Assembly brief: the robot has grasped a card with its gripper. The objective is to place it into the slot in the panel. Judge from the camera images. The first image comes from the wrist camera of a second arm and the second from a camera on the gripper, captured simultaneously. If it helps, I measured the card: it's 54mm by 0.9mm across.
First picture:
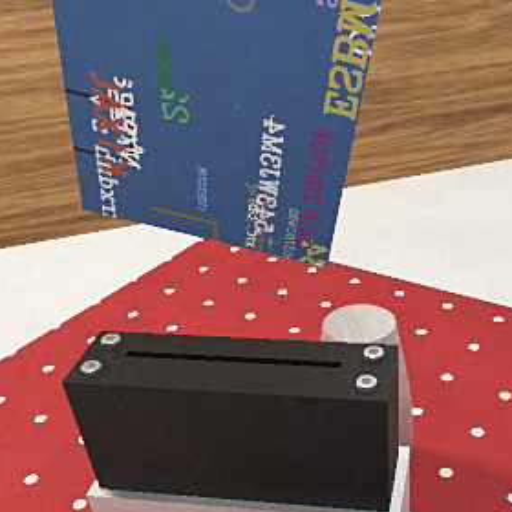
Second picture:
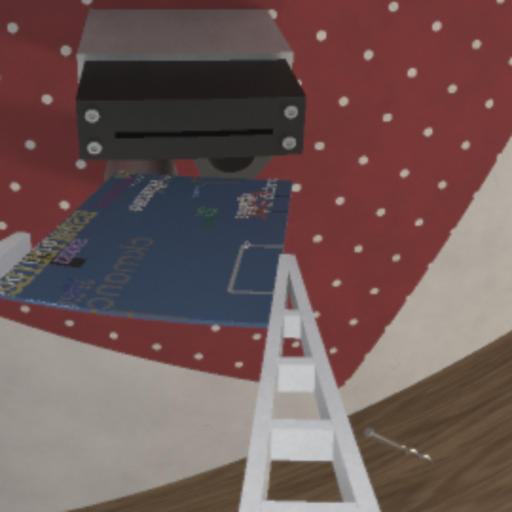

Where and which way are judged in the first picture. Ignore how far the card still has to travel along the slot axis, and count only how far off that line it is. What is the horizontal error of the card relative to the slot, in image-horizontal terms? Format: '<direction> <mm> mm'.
left 1 mm
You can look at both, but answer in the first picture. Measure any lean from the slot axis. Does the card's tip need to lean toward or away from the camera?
It needs to lean toward the camera.
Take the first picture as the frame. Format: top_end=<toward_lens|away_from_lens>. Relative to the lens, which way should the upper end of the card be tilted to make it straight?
top_end=away_from_lens
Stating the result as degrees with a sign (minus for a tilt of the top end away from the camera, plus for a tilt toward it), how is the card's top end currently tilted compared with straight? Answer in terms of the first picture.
+19°
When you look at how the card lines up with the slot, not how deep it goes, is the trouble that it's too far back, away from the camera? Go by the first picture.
No
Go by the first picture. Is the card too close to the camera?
Yes.
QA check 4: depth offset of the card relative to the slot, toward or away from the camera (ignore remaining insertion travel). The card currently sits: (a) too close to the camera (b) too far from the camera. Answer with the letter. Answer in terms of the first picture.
a
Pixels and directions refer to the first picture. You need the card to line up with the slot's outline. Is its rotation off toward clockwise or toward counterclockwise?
It's off toward counterclockwise.
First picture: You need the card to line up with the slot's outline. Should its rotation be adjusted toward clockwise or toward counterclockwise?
It should be adjusted toward clockwise.
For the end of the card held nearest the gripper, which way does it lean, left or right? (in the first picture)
right
